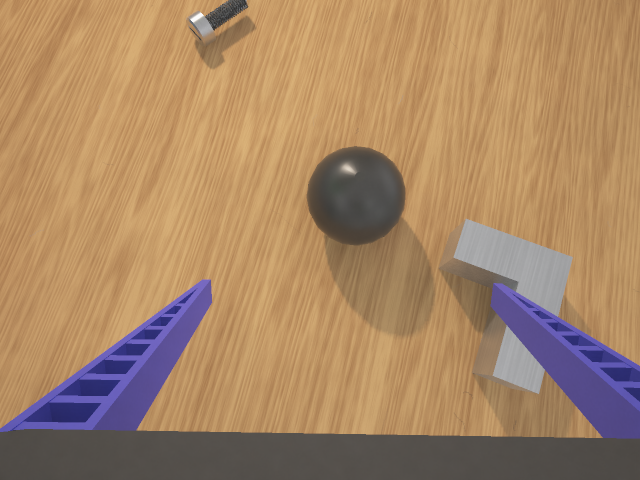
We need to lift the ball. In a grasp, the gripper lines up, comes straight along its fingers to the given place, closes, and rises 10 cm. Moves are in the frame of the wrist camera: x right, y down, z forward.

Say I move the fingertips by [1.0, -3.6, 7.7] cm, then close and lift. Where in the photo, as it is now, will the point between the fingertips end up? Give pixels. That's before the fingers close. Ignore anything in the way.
[359, 208]

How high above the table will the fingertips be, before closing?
6.2 cm

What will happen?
The fingers miss it, and close on air.

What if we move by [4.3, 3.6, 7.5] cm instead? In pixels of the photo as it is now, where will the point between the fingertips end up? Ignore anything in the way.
[422, 342]

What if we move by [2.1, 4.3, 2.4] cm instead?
[397, 390]
